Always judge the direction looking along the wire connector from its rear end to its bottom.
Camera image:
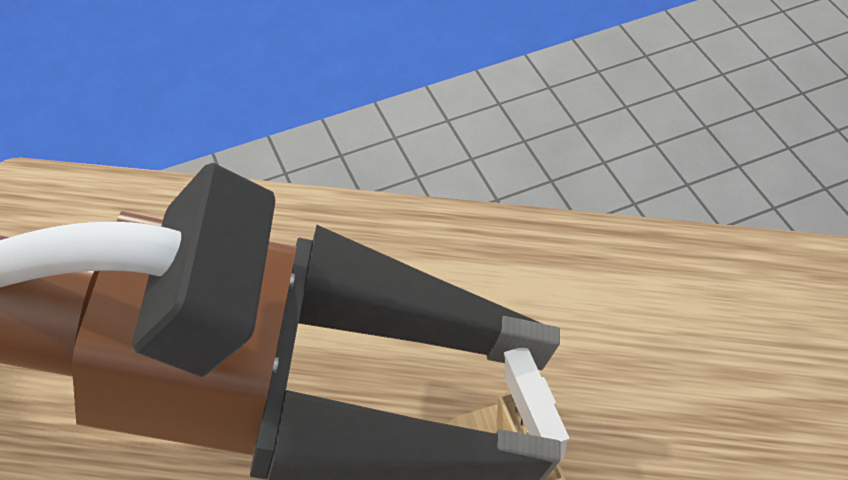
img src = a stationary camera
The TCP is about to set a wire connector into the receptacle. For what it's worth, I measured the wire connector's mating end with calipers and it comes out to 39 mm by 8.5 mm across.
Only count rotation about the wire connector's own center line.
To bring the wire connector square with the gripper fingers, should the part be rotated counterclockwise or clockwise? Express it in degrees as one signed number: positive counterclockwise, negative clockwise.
-22.6
